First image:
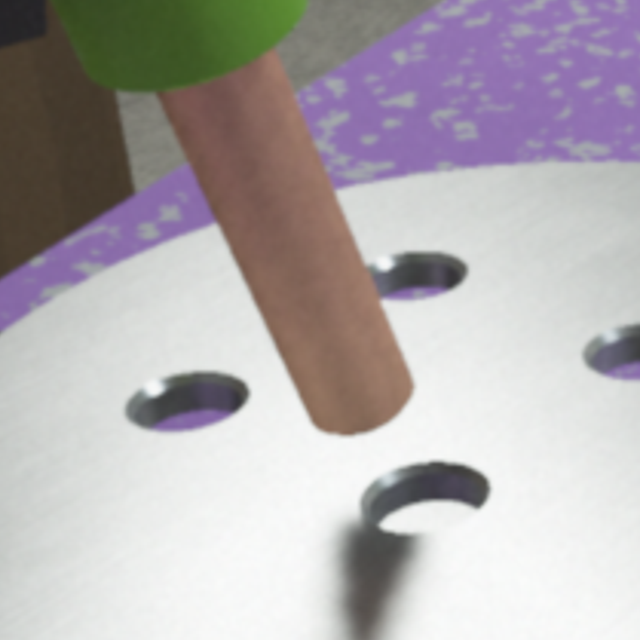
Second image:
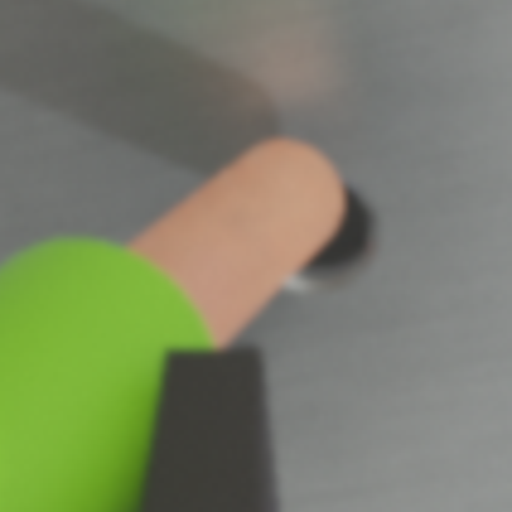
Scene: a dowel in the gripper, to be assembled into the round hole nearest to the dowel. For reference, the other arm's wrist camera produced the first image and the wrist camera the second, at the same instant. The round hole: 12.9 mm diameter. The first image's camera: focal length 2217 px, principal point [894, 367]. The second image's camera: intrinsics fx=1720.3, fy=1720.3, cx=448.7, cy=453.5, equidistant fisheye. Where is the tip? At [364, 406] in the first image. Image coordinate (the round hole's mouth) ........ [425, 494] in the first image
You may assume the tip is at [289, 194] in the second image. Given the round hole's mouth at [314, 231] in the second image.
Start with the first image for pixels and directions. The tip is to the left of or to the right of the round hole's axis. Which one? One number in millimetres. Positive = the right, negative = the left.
-5.4

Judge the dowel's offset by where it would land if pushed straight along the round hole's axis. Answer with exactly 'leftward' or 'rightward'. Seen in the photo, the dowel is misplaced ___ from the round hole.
leftward

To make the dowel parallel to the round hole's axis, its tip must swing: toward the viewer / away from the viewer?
toward

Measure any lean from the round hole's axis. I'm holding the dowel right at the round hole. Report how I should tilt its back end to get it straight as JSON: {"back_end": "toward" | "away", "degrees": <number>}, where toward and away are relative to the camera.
{"back_end": "away", "degrees": 7}
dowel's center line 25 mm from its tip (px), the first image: [287, 231]
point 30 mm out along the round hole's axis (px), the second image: [292, 330]

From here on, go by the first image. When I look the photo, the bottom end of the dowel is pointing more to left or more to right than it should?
right
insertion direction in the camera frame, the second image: [0.00, -0.44, 0.90]
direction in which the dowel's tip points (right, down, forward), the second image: [0.24, -0.42, 0.88]
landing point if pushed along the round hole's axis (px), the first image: [375, 476]
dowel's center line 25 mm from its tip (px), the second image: [205, 269]
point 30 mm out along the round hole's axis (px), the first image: [394, 262]
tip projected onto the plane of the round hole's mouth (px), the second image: [297, 169]

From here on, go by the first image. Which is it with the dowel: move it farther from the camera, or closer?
Move it closer to the camera, 5.6 mm.

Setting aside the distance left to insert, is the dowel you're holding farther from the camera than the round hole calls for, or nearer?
Farther

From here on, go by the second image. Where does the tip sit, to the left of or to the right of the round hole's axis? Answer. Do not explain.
left
